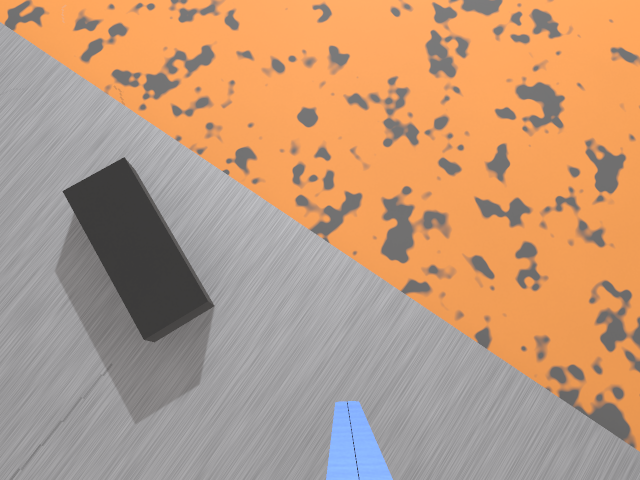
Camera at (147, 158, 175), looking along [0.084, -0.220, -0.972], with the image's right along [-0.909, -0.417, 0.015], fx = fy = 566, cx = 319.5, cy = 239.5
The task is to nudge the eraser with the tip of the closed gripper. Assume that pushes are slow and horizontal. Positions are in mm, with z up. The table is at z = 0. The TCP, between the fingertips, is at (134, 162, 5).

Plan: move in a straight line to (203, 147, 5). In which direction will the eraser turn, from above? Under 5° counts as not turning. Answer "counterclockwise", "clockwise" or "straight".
straight
